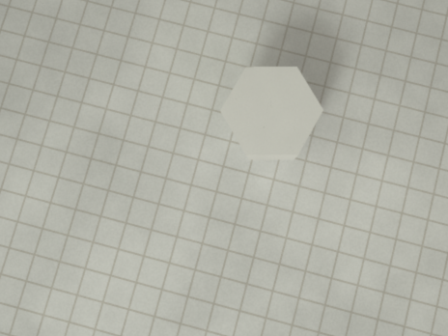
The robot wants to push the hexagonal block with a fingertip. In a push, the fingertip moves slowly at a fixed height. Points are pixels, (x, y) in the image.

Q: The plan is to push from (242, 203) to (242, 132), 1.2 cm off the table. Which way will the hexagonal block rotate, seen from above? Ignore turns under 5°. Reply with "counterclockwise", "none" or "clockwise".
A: clockwise
